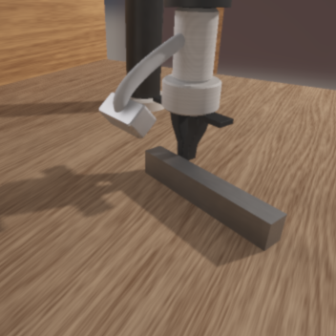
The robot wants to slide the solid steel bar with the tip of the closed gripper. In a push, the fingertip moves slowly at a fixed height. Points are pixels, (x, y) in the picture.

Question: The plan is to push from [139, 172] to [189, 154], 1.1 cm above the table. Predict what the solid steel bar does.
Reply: It slides, and turns clockwise by about 35° (seen from above).
